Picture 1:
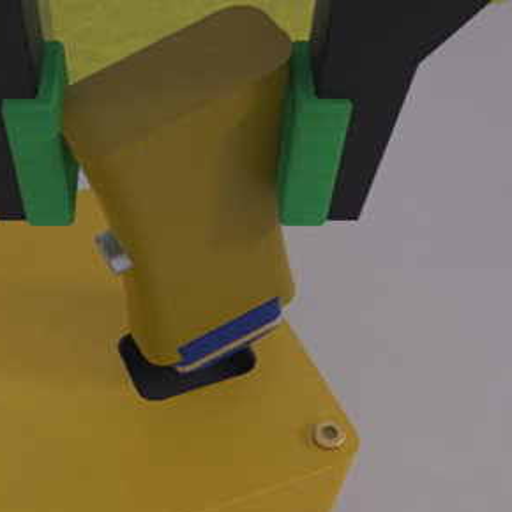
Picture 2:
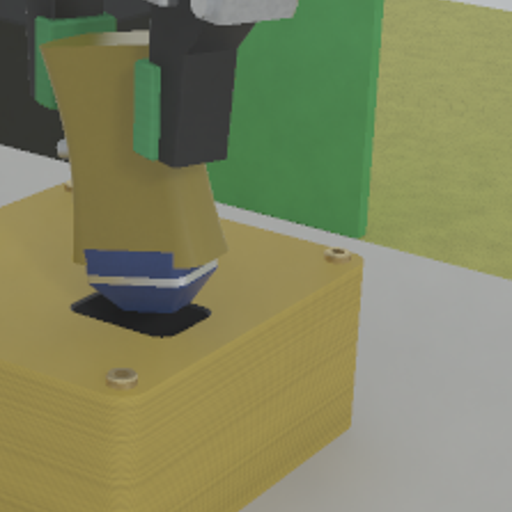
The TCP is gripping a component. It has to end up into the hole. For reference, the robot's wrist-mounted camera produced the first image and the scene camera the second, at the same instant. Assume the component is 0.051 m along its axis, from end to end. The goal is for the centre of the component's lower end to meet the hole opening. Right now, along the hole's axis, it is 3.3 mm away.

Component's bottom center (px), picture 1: [217, 341]
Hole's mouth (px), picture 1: [186, 353]
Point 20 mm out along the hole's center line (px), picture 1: [188, 271]
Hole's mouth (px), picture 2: [140, 309]
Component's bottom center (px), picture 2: [157, 305]
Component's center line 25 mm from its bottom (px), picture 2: [139, 177]
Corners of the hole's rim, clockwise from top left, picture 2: [66, 308], [118, 282], [215, 311], [165, 339]
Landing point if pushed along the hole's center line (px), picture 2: [156, 320]
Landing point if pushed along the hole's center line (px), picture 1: [216, 353]
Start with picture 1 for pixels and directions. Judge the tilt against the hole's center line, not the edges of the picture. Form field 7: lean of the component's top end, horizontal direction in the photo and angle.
Left, 10°
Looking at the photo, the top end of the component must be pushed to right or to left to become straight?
right
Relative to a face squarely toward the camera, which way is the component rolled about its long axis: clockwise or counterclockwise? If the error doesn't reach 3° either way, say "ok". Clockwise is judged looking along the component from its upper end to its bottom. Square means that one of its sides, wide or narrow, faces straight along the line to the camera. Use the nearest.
Counterclockwise
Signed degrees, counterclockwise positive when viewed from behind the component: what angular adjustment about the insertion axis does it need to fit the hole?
-4
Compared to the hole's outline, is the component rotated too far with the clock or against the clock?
against
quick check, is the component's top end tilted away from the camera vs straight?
no
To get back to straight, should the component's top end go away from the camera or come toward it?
Away
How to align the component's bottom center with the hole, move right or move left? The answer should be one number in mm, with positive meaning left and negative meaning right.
5.9
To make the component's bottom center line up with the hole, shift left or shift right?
Left
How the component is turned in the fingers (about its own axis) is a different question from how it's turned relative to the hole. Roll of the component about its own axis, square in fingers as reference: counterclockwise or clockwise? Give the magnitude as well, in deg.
Counterclockwise, 26°
